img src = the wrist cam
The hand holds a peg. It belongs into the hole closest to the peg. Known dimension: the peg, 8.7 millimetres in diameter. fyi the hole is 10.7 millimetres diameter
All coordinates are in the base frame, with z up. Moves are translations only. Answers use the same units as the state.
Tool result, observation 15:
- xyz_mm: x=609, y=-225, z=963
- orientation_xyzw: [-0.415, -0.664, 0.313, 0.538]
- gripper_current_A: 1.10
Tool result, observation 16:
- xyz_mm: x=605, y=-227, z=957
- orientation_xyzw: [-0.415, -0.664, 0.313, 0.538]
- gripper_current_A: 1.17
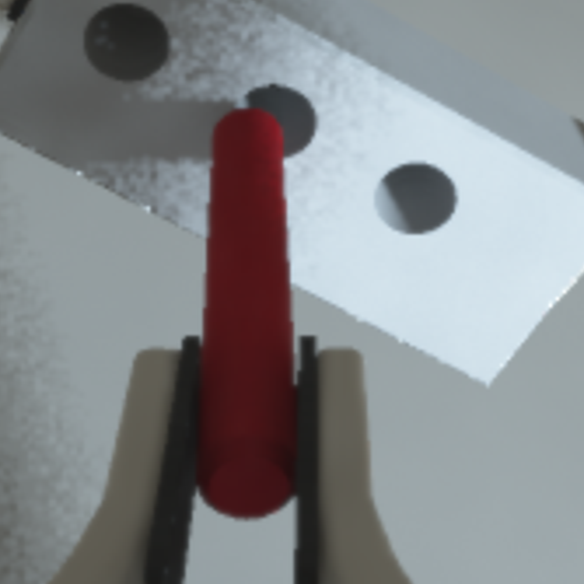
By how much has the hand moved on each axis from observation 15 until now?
x=-4, y=-2, z=-6
